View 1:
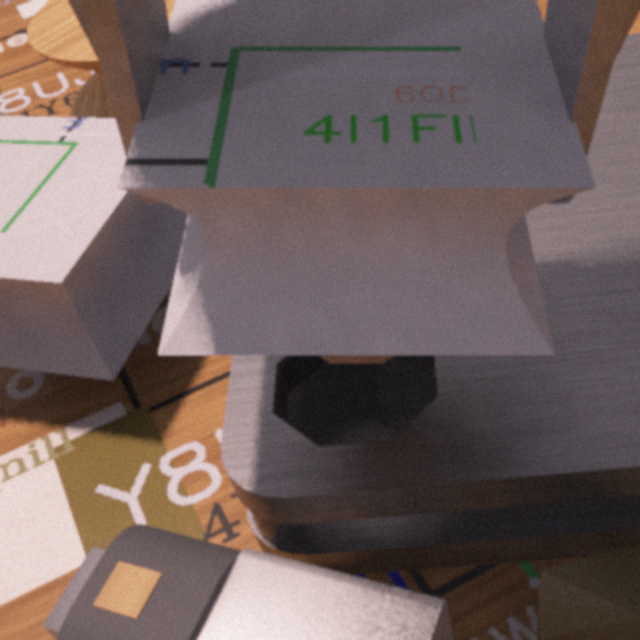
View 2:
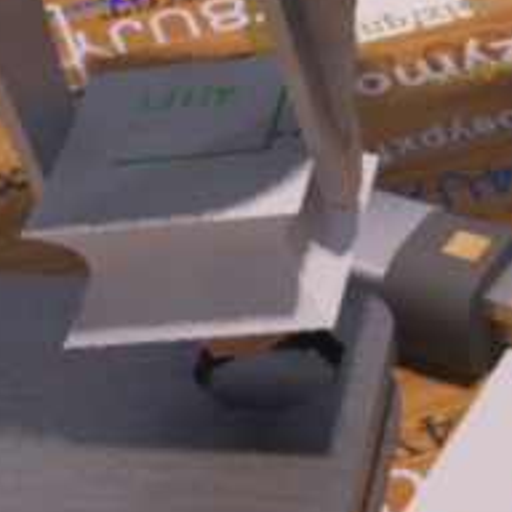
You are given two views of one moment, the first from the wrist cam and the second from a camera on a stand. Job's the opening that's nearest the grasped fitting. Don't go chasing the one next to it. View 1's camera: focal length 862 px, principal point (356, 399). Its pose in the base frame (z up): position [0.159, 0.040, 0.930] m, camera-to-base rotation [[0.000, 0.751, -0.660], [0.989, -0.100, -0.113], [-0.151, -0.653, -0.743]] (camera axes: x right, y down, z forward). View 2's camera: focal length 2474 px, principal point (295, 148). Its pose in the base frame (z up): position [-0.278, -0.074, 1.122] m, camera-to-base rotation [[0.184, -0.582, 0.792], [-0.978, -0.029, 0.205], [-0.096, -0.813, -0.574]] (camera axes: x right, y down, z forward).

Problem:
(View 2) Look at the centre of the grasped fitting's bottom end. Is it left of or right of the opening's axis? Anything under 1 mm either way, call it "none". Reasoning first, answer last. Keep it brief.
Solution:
Leading end at (248, 320), opening at (268, 361)
Gap along the axis ≈ 11.6 mm
Pushed straight in, it lands at (255, 369)
Its miss has a component of 14.5 px left
Scale that way ≈ 5.39 px/mm
Offset = 14.5 / 5.39 = 2.7 mm
So: left
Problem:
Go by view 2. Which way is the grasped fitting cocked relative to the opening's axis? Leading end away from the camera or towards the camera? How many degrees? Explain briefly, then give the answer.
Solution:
Leading end at (248, 320)
30 mm back along its center line: (205, 189)
If it were straight, that would be at (230, 188)
The difference has a component of 3.8 px away from the camera
At about 3.32 px/mm, that's 3.8 / 3.32 = 1.1 mm
Its rear end leans asin(1.1 / 30) = 2° that way, so its leading end points towards the camera
So: towards, 2 degrees
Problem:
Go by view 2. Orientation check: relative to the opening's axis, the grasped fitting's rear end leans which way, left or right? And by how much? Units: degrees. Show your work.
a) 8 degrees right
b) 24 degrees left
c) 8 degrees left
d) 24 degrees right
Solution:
Leading end at (248, 320)
30 mm back along its center line: (205, 189)
If it were straight, that would be at (230, 188)
The difference has a component of 24.9 px left
At about 5.68 px/mm, that's 24.9 / 5.68 = 4.4 mm
Its rear end leans asin(4.4 / 30) = 8° that way, so its leading end points right
So: c
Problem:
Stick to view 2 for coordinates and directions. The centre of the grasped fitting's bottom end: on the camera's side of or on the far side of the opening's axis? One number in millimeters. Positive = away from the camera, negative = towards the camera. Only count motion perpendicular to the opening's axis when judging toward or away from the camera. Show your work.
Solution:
View 2: leading end at (248, 320), opening at (268, 361)
View 1: leading end at (356, 317), opening at (354, 379)
Let g be the gap along the axis, d the offset away from view 2's camera, and s the offset to the right in view 2
s ≈ -2.7 mm
In view 2 it looks 7.9 mm out along the axis: 0.77 g + 0.64 d = 7.9
In view 1 it looks 9.3 mm out along the axis: 0.69 g - 0.72 d - 0.09 s = 9.3
Solving: g = 11.5 mm, d = -1.5 mm
So: -1.5
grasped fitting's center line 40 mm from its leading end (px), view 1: (356, 78)
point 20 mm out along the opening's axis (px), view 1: (333, 289)
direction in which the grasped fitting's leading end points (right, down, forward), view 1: [0.00, 0.66, 0.75]
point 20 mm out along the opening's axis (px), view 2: (257, 277)
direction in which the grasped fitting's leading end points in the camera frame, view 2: [0.24, 0.81, 0.54]
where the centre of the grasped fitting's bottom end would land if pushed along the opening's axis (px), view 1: (367, 368)
